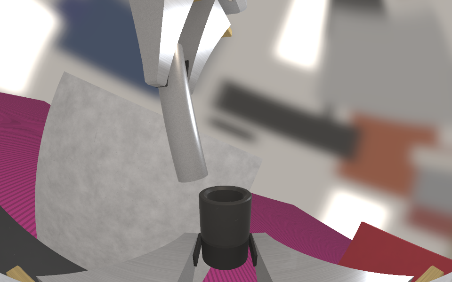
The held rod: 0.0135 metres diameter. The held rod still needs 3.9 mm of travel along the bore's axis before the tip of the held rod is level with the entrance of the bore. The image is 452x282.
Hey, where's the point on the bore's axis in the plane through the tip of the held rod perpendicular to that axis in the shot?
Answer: (225, 184)

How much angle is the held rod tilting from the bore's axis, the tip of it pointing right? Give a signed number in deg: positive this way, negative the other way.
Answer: 12

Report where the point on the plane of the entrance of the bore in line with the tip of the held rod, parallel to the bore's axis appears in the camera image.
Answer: (193, 185)

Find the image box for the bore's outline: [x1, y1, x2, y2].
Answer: [206, 187, 244, 200]

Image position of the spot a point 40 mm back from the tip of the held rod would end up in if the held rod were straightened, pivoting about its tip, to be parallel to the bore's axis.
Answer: (193, 84)

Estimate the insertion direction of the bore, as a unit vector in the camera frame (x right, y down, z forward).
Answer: [0.00, 1.00, 0.04]

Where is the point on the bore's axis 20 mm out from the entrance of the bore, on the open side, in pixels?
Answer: (225, 141)

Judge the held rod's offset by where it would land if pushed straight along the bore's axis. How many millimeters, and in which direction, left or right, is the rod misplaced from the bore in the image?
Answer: 13.0 mm, left

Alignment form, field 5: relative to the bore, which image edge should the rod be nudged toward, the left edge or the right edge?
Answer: Right edge

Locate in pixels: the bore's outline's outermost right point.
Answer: (243, 192)

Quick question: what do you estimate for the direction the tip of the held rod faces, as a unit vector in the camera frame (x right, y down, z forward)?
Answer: [0.21, 0.98, 0.05]

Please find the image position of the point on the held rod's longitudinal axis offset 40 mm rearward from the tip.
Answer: (173, 87)

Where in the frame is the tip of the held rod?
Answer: (193, 177)

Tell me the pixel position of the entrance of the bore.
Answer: (225, 193)

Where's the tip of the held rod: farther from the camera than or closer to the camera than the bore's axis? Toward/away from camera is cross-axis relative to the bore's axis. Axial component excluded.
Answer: Farther

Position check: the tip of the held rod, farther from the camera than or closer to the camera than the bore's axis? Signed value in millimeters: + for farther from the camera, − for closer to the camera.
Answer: 10.1
